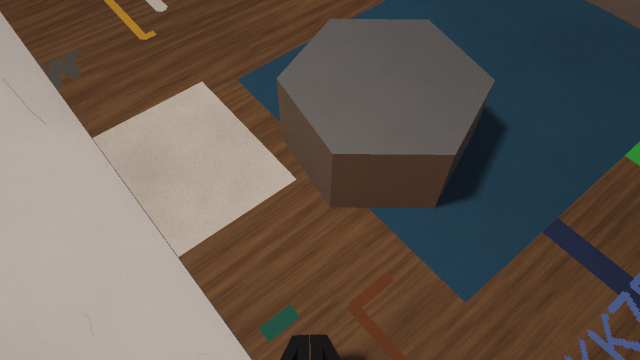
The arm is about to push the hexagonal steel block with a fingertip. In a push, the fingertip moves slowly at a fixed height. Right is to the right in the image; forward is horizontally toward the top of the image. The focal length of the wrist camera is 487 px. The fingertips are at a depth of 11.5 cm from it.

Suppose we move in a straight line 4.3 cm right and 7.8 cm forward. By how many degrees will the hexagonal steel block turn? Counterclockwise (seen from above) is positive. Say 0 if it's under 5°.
32
